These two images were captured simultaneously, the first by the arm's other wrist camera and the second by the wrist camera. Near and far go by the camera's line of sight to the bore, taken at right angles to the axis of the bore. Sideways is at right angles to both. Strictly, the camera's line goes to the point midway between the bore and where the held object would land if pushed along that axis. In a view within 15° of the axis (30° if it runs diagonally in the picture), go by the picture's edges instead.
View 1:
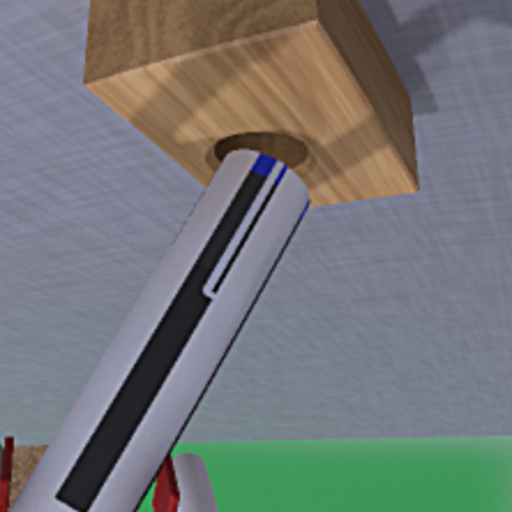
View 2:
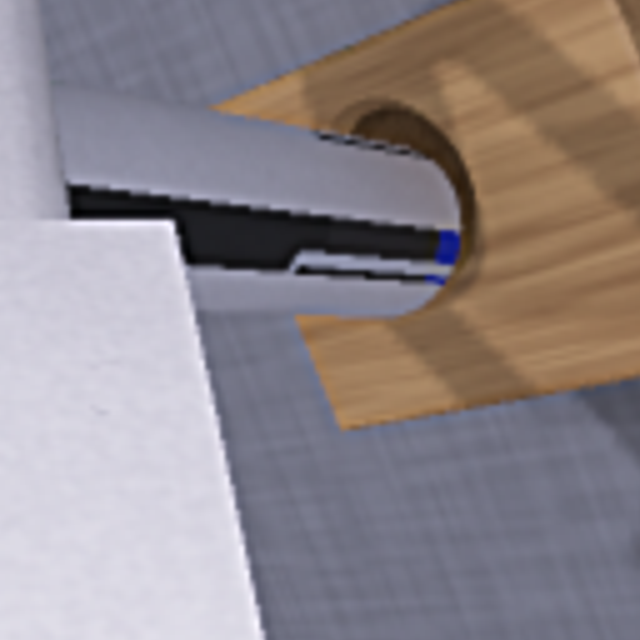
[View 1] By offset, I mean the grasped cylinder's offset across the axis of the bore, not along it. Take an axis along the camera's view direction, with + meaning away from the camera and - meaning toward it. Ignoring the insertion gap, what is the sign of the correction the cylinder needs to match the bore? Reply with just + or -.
+
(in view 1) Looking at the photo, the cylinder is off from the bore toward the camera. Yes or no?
Yes
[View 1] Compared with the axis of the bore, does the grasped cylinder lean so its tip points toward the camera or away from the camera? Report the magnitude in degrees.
8° away
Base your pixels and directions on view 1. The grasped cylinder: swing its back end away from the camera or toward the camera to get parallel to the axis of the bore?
away
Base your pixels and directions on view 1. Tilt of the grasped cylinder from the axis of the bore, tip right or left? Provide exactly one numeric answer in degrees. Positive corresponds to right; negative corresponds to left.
+25
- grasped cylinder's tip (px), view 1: x=266, y=183
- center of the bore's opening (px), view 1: x=261, y=159
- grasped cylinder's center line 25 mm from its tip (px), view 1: x=213, y=273
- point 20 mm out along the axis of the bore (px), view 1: x=261, y=241
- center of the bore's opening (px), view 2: x=397, y=193
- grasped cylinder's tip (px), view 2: x=385, y=231
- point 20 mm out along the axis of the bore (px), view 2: x=292, y=251
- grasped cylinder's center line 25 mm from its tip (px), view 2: x=271, y=218
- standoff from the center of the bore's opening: 8.2 mm
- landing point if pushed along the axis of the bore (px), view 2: x=426, y=207
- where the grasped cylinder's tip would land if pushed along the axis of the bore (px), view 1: x=265, y=150
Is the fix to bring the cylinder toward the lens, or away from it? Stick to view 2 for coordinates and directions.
Away from the lens, 3.4 mm.
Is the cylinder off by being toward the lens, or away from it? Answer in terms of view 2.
Toward the lens, 3.4 mm.
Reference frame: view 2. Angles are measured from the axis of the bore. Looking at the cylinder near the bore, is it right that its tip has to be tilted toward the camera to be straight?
Yes
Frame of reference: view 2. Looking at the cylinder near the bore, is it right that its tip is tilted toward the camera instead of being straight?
No
